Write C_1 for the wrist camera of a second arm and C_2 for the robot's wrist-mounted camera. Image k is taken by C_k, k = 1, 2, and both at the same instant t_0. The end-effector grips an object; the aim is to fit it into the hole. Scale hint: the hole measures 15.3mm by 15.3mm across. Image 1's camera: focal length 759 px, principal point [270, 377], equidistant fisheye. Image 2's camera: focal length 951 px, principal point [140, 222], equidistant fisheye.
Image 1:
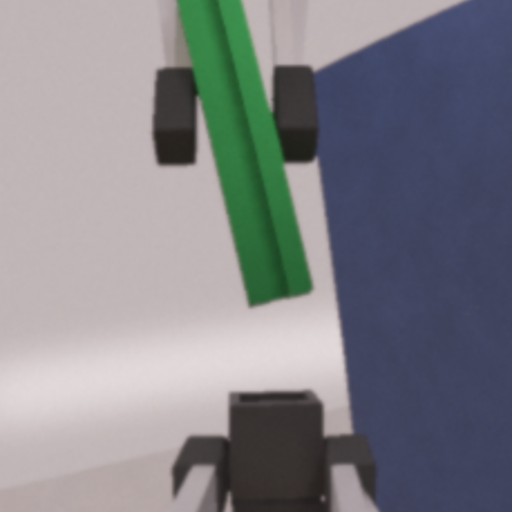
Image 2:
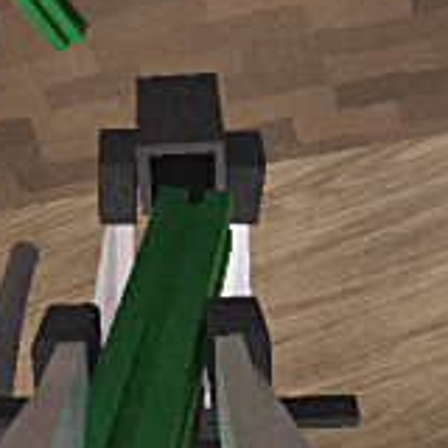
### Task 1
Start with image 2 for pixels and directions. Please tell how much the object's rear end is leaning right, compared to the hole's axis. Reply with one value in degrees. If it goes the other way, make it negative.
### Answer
-12
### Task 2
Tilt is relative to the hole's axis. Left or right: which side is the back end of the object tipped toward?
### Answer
Left
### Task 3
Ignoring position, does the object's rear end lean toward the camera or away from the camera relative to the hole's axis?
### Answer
Toward
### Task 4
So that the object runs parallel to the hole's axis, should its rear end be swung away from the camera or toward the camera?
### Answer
Away
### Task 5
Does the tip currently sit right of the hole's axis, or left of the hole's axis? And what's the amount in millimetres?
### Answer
Right, 3 mm
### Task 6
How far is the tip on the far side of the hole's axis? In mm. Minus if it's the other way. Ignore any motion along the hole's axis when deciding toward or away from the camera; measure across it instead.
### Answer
-6
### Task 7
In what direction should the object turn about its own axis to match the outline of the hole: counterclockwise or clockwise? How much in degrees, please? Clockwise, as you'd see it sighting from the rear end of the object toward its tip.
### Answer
Counterclockwise, 1 deg
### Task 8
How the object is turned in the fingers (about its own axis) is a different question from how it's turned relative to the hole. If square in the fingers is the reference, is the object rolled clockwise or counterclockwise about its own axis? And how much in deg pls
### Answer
Clockwise, 1 deg
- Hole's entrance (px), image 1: [273, 396]
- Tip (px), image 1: [280, 299]
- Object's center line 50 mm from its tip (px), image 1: [231, 98]
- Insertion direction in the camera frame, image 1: [0.02, 0.99, 0.12]
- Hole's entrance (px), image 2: [182, 180]
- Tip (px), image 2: [196, 218]
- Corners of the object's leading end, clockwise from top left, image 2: [160, 186], [232, 191], [232, 250], [163, 244]
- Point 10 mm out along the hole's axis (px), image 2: [184, 207]
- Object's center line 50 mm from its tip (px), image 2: [149, 382]
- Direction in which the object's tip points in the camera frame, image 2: [0.21, -0.56, 0.80]
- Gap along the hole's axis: 22 mm
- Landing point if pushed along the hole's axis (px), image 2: [192, 159]
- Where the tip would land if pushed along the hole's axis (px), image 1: [282, 392]
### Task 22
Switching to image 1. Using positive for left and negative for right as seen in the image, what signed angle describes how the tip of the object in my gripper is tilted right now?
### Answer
-12°
